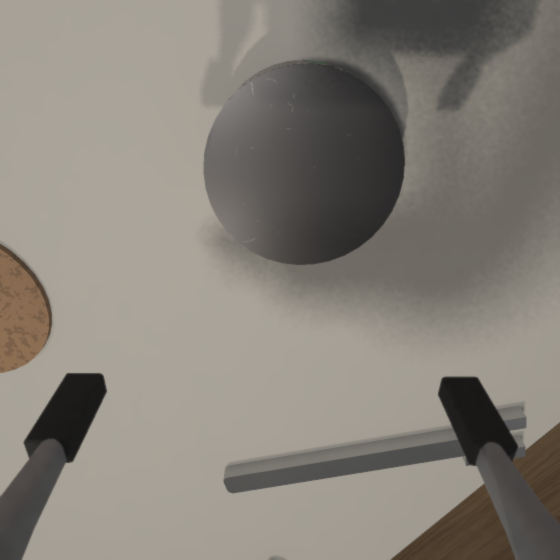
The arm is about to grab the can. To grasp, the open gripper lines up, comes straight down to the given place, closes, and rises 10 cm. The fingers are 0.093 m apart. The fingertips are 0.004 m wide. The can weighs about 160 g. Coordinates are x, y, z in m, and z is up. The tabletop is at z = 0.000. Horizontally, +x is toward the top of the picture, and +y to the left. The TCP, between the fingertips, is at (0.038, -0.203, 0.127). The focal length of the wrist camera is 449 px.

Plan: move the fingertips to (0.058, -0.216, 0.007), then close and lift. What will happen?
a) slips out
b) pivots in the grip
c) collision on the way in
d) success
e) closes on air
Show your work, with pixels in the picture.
Open fingertips: (206, 186) and (395, 189)
Their height above the table: 0.007 m
Way in: clear.
The fingers overlap it by 0.028 m from their tips.
Width at the pads: 0.081 m
Once gripped, the pads press on it about 15° from head-on.
Weight: about 160 g
Center of mass: (302, 164), 0.014 m horizontally from the middle of where it's gripped
The pads can hold that.
Answer: d

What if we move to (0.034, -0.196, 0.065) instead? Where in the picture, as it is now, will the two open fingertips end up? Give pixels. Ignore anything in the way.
(140, 286) and (370, 289)

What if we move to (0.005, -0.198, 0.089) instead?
(141, 381) and (381, 383)

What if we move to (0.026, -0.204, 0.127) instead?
(114, 414) and (433, 417)

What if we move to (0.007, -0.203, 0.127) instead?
(124, 458) and (422, 461)

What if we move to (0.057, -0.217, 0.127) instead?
(145, 324) and (503, 328)

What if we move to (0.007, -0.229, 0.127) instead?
(205, 458) and (503, 460)

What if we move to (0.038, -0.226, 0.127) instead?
(188, 382) and (520, 385)

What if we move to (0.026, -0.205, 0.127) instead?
(118, 414) and (436, 417)
